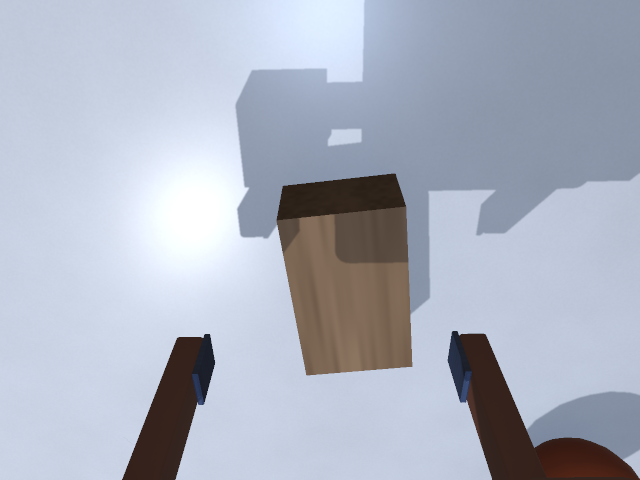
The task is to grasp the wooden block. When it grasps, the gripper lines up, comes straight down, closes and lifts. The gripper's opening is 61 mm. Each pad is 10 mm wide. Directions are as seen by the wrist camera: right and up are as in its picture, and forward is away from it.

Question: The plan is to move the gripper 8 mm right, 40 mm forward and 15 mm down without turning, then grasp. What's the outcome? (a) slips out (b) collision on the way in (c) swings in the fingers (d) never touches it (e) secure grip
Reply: d
